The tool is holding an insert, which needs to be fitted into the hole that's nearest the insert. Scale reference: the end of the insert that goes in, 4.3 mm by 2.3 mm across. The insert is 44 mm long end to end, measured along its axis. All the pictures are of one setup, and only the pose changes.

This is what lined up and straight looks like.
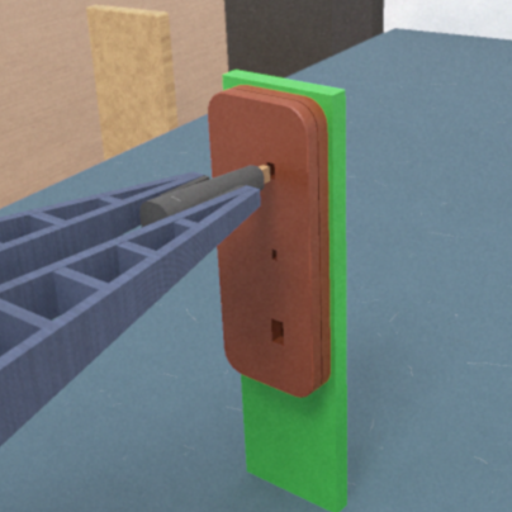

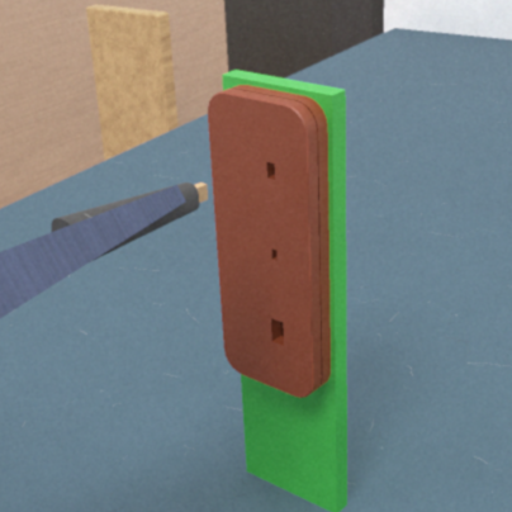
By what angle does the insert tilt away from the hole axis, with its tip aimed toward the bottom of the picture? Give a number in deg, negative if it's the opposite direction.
+3
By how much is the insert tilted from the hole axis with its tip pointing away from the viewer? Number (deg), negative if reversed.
-4
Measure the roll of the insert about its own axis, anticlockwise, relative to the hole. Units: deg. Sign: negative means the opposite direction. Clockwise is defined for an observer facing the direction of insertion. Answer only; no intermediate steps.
0
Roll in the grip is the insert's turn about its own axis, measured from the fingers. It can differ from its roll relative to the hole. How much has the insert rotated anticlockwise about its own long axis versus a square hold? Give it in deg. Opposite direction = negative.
-32
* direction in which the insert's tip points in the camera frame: [0.68, -0.34, 0.65]
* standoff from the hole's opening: 28 mm

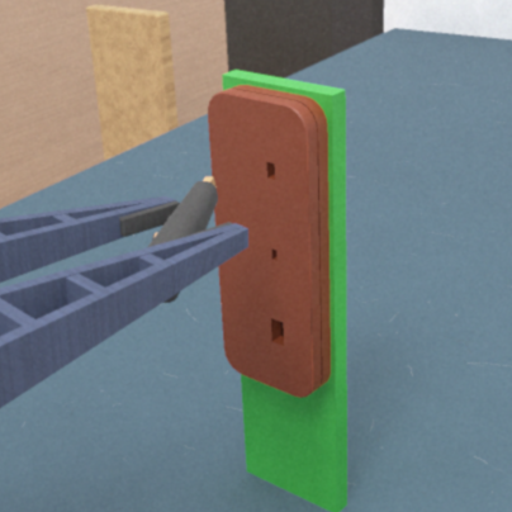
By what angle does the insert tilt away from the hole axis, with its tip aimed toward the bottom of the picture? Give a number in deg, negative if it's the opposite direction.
-20
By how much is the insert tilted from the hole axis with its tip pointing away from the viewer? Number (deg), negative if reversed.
+17
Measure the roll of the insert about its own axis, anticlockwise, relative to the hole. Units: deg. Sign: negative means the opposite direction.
+3
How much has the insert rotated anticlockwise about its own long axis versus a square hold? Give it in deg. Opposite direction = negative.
-1
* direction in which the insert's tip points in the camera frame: [0.23, -0.59, 0.77]
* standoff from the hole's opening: 24 mm

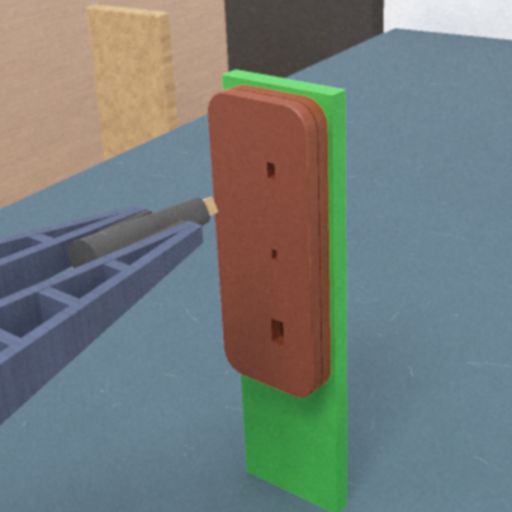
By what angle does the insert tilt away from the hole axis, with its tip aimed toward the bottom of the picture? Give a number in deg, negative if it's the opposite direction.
0
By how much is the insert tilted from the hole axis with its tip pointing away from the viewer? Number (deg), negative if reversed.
0
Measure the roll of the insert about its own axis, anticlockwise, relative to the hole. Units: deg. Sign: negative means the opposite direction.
+24
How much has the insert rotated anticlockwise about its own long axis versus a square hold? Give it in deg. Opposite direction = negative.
+24
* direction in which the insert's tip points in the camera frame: [0.62, -0.37, 0.69]
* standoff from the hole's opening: 26 mm

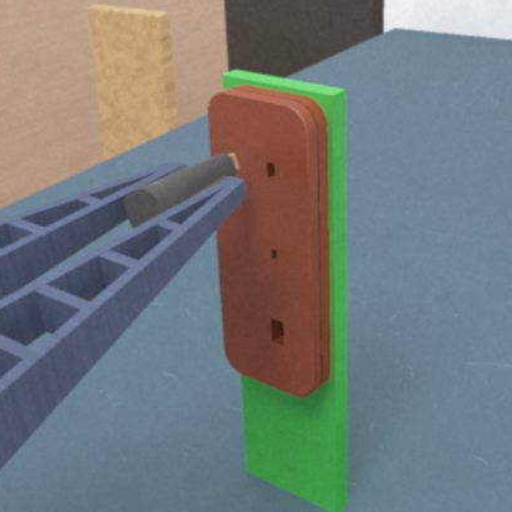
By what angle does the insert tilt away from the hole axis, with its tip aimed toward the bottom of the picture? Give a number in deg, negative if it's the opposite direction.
-4
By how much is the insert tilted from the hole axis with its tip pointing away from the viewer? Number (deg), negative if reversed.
+10
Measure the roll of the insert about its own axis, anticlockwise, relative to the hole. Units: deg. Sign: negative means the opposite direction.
+17
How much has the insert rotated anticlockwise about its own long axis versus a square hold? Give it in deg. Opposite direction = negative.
+17
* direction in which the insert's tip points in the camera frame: [0.46, -0.39, 0.80]
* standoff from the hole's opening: 7 mm

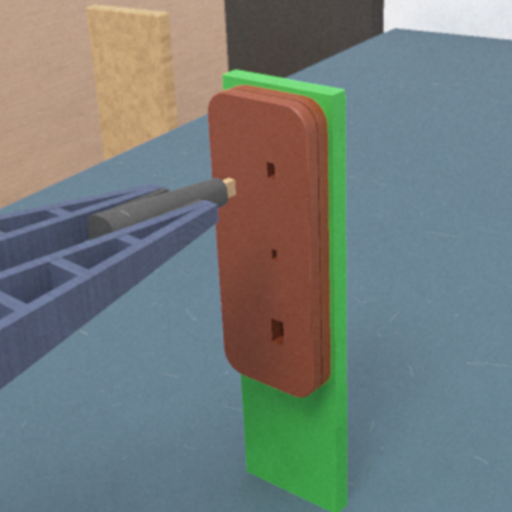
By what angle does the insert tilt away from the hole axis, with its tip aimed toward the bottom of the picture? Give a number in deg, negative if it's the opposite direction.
+2
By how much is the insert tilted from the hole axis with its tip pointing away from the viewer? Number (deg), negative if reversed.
-3
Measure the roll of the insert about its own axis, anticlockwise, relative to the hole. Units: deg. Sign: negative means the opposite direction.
0
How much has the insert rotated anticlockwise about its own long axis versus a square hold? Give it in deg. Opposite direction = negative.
0
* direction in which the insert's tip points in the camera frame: [0.66, -0.35, 0.66]
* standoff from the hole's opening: 19 mm

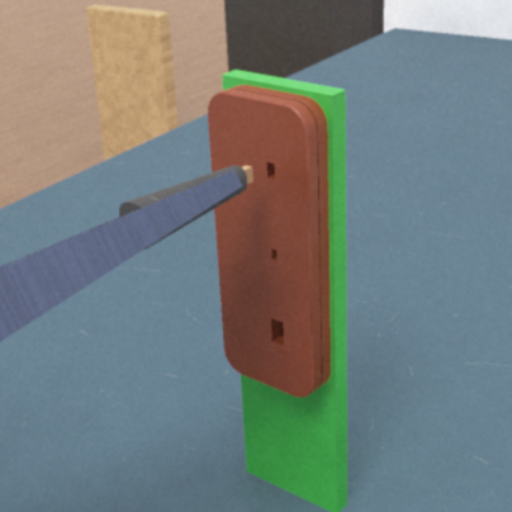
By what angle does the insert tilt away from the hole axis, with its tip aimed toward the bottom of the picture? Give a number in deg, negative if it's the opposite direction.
0
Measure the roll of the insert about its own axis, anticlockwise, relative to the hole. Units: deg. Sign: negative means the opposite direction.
0
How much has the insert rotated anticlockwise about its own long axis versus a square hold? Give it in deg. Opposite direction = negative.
-27
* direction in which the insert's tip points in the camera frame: [0.61, -0.37, 0.70]
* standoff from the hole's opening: 8 mm

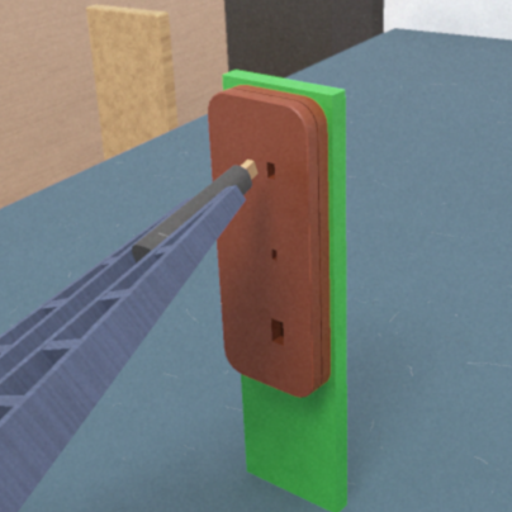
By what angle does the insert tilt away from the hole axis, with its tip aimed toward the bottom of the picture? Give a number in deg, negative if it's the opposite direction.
-15
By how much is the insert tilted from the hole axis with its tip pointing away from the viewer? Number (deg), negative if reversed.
-8
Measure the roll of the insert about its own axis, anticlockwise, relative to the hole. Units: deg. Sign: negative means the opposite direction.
+1
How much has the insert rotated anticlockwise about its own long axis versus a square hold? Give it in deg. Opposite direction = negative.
-24
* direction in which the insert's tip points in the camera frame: [0.57, -0.62, 0.53]
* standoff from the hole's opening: 8 mm
